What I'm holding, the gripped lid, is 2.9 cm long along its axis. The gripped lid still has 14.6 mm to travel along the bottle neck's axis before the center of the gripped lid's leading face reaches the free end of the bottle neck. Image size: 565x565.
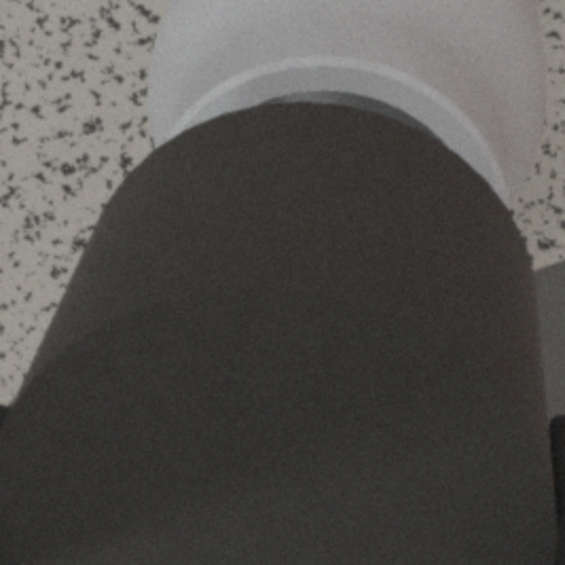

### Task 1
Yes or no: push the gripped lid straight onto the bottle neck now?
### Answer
Yes. It's lined up and straight, so slide it straight on.
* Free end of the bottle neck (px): (327, 228)
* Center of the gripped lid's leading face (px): (310, 308)
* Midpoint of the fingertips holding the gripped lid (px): (288, 447)
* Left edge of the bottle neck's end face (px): (151, 202)
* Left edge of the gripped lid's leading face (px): (83, 274)
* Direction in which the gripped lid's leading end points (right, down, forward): [0.00, -0.36, 0.93]
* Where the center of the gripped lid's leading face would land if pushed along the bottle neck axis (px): (323, 226)
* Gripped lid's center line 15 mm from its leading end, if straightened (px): (293, 412)
